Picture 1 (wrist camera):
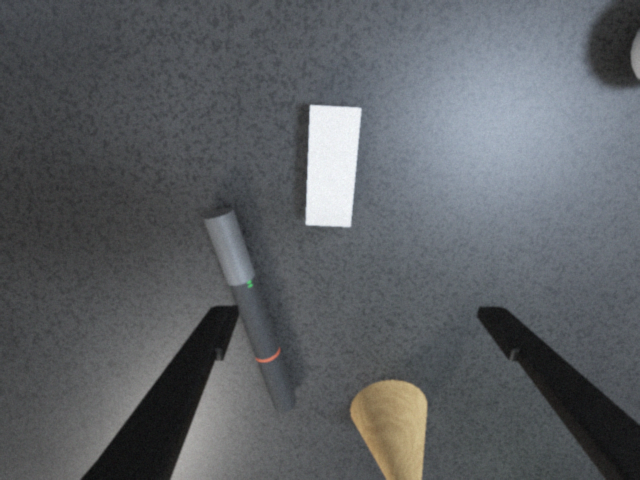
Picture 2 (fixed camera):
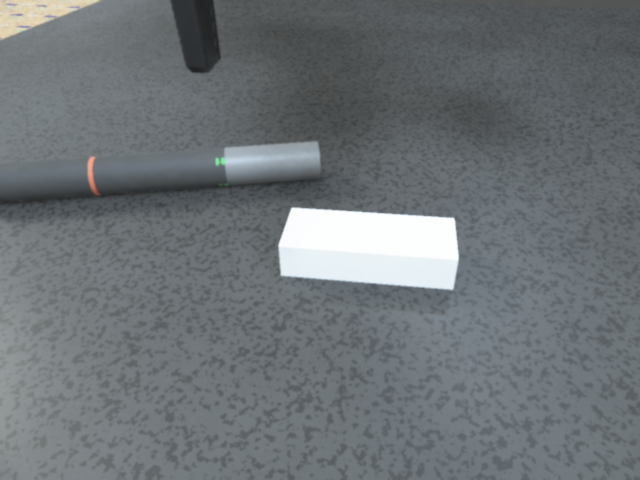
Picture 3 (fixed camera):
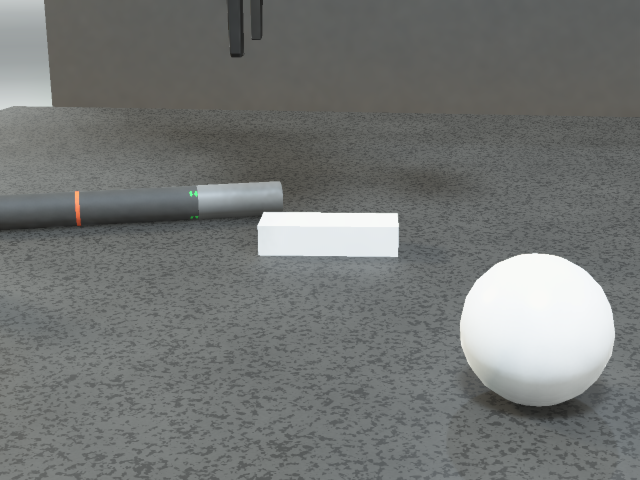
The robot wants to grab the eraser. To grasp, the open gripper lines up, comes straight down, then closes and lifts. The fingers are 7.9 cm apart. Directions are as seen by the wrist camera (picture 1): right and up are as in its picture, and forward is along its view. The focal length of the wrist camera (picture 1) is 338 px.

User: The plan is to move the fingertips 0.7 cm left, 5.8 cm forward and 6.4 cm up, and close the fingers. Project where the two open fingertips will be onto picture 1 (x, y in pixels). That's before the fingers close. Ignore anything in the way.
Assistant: [253, 158] and [410, 160]

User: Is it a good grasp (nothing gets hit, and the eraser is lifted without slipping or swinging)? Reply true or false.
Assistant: true

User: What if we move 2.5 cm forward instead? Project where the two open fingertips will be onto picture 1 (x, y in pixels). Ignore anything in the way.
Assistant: [253, 297] and [448, 298]

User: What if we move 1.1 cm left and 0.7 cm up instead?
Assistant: [206, 287] and [444, 288]

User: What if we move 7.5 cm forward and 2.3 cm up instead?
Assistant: [271, 240] and [414, 241]
